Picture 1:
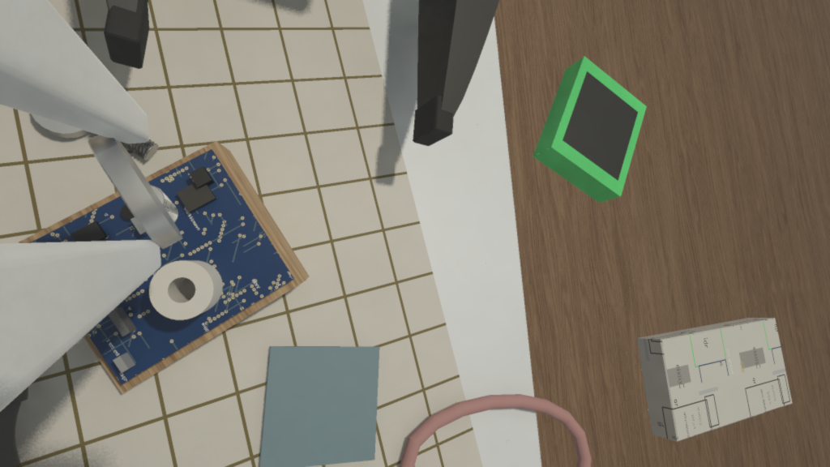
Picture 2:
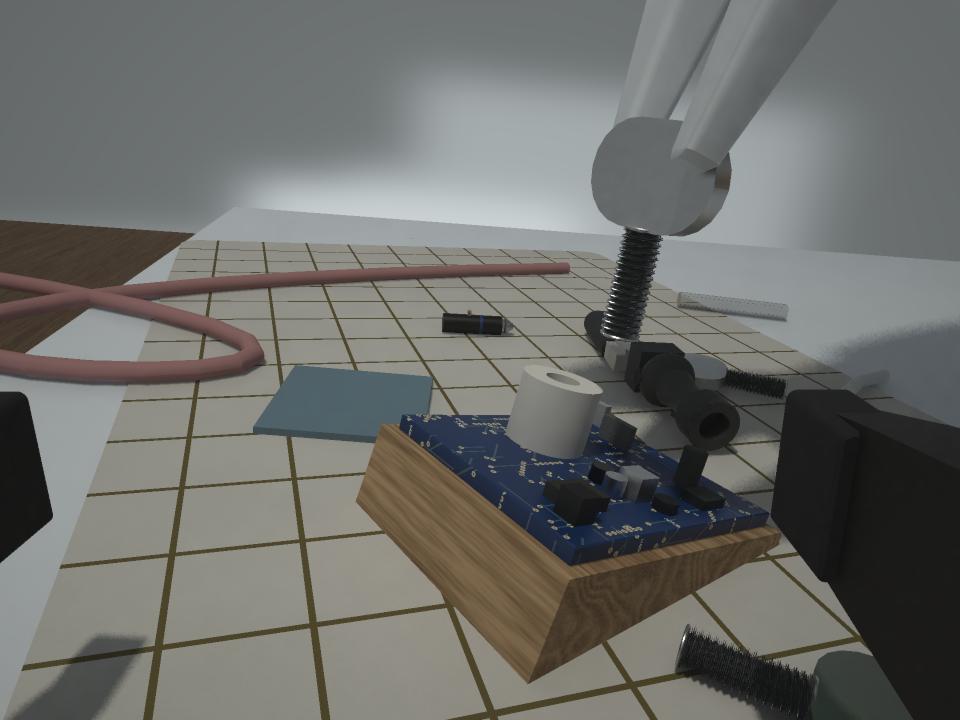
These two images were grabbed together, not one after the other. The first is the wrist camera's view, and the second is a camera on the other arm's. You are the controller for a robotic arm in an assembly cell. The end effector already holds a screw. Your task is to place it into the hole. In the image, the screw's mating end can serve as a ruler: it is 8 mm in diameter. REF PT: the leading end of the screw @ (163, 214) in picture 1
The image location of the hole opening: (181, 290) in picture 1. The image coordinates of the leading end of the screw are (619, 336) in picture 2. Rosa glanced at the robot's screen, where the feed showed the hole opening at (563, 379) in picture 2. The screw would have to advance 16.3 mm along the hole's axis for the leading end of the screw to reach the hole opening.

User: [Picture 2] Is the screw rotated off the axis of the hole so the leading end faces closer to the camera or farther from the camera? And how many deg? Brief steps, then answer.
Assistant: Leading end at (619, 336)
30 mm back along its center line: (655, 181)
If it were straight, that would be at (667, 184)
The difference has a component of 1.7 px closer to the camera
At about 0.52 px/mm, that's 1.7 / 0.52 = 3.3 mm
Its rear end leans asin(3.3 / 30) = 6° that way, so its leading end points farther from the camera
Answer: farther, 6°
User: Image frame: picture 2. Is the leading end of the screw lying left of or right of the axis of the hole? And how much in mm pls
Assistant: right, 8.6 mm
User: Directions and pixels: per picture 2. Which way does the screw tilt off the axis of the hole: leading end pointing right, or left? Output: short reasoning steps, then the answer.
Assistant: Leading end at (619, 336)
30 mm back along its center line: (655, 181)
If it were straight, that would be at (667, 184)
The difference has a component of 13.1 px left
At about 5.47 px/mm, that's 13.1 / 5.47 = 2.4 mm
Its rear end leans asin(2.4 / 30) = 5° that way, so its leading end points right
Answer: right
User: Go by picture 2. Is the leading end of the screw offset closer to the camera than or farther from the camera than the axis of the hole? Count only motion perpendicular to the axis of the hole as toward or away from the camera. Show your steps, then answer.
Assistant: Picture 2: leading end at (619, 336), hole at (563, 379)
Picture 1: leading end at (163, 214), hole at (181, 290)
Let g be the gap along the axis, d the offset away from picture 2's camera, and s the offset to the right in picture 2
s ≈ 8.6 mm
In picture 2 it looks 11.3 mm out along the axis: 0.98 g + 0.21 d - 0.01 s = 11.3
In picture 1 it looks -22.7 mm across the axis (down is positive): 0.85 d - 0.53 s = -22.7
Solving: g = 16.2 mm, d = -21.3 mm
Answer: closer
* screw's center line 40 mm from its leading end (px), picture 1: (126, 181)
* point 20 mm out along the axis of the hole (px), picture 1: (162, 294)
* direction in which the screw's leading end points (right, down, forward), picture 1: [-0.33, 0.13, 0.93]
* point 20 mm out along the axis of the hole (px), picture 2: (588, 297)
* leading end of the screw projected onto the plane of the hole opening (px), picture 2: (594, 412)
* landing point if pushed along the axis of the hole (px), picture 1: (179, 219)
